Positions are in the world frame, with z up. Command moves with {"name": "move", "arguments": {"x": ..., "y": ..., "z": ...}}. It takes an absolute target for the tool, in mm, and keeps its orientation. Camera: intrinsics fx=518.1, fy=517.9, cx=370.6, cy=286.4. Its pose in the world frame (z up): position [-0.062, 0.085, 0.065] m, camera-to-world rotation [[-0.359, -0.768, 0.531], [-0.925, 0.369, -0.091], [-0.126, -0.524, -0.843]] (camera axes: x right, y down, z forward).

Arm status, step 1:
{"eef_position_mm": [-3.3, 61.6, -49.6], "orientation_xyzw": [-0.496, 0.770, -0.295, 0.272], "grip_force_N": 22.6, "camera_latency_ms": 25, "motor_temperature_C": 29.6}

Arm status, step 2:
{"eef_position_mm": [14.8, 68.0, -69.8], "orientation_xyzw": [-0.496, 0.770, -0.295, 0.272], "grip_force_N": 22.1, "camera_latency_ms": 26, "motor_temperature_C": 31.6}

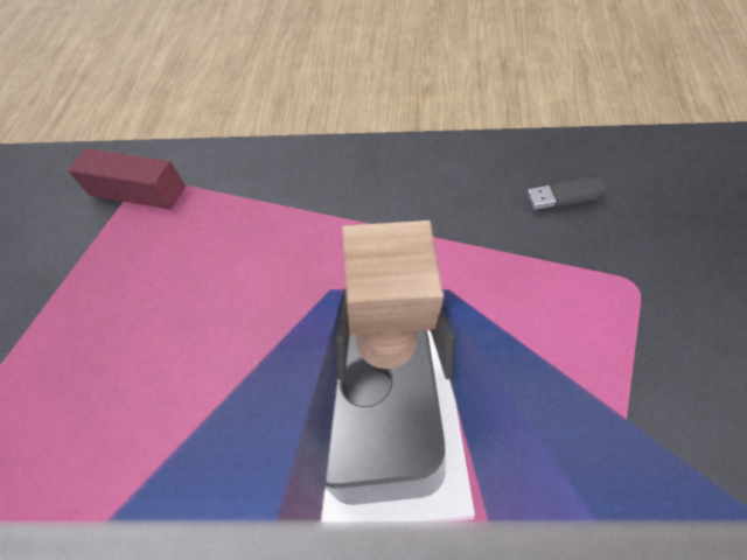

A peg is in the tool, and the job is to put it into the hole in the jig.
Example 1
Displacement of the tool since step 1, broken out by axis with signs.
[18.1, 6.4, -20.2]

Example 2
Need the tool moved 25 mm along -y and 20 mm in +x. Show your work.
Now at [14.8, 68.0, -69.8]
Move by [20.0, -25.0, 0.0]
x: 14.8 + 20.0 = 34.8
y: 68.0 - 25.0 = 43.0
z: -69.8 + 0.0 = -69.8
Answer: {"name": "move", "arguments": {"x": 34.8, "y": 43.0, "z": -69.8}}

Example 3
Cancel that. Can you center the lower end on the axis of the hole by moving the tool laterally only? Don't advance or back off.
{"name": "move", "arguments": {"x": 21.2, "y": 78.3, "z": -69.8}}
